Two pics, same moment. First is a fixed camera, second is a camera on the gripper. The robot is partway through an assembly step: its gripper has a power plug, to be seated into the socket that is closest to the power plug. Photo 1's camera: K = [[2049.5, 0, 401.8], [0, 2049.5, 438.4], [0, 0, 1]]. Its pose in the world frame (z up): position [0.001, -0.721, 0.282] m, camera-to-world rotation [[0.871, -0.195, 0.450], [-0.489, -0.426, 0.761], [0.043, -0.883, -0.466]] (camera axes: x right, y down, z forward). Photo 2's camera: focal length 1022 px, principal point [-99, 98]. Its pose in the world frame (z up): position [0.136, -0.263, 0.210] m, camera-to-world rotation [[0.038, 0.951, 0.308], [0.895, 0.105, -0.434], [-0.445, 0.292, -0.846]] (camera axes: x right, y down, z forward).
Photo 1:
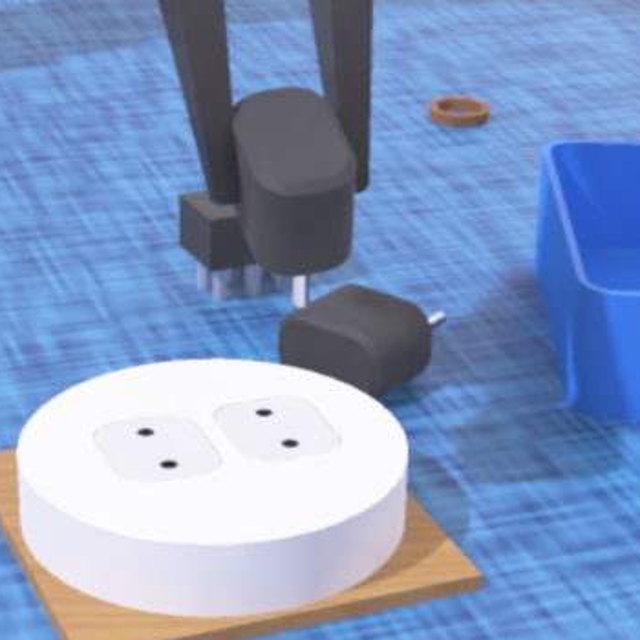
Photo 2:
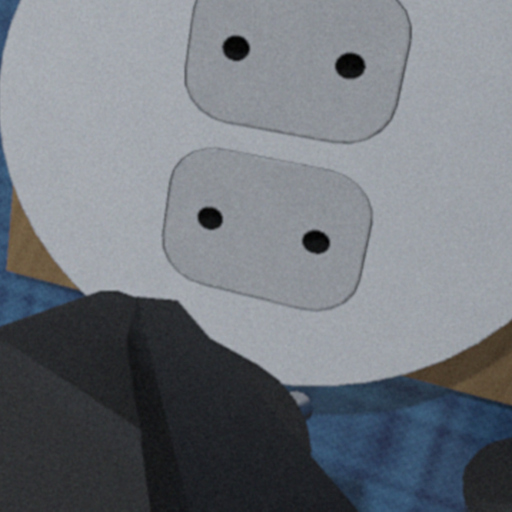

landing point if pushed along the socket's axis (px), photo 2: [278, 255]
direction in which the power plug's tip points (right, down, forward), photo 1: [-0.06, 0.64, 0.76]
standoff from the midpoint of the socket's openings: 42.1 mm
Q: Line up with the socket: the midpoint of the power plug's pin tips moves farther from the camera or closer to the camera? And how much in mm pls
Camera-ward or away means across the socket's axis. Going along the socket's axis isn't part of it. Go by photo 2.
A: closer, 3.9 mm
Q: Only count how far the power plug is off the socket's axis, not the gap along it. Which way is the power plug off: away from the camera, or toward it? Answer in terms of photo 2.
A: away
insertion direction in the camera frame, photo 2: [0.45, -0.29, 0.85]
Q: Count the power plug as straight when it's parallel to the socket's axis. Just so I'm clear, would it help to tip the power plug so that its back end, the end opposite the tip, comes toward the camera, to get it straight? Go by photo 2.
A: No
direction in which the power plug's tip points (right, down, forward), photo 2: [0.72, -0.08, 0.69]
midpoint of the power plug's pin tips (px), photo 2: [241, 372]
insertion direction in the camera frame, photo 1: [-0.04, 0.88, 0.47]
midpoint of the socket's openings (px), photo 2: [262, 229]
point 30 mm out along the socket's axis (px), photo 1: [278, 326]
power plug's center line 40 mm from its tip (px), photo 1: [292, 162]
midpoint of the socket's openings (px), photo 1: [277, 427]
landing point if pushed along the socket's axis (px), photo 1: [287, 419]
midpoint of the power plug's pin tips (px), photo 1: [290, 277]
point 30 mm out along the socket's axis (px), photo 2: [234, 304]
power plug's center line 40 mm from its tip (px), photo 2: [84, 456]
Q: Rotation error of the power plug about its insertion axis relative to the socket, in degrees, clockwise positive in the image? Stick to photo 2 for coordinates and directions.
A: +5
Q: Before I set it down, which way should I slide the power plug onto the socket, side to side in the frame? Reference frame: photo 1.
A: Left
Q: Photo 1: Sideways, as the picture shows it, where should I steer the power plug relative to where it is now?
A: Further left
